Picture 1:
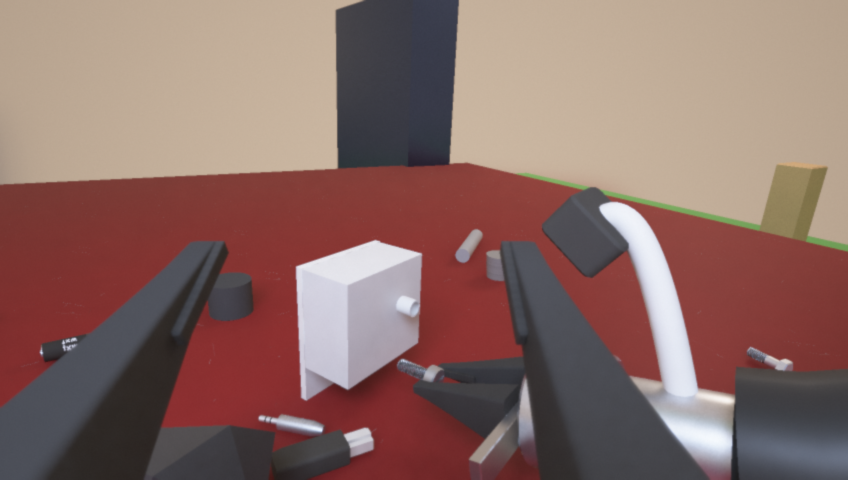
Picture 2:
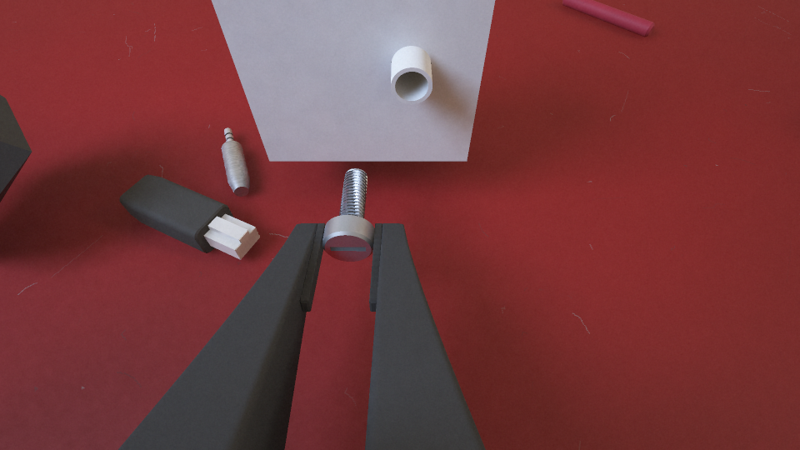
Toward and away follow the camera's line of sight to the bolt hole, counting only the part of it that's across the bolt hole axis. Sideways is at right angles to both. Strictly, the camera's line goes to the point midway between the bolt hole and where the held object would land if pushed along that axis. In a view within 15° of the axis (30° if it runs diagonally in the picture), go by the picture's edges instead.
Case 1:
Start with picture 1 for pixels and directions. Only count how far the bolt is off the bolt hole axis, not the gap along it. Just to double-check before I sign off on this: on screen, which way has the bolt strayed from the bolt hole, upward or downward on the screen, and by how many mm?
Downward, 37.0 mm
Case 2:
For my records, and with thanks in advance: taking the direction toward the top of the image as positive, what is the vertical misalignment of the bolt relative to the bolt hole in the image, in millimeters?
-37.0 mm
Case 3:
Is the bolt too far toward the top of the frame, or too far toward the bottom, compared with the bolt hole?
Too far toward the bottom
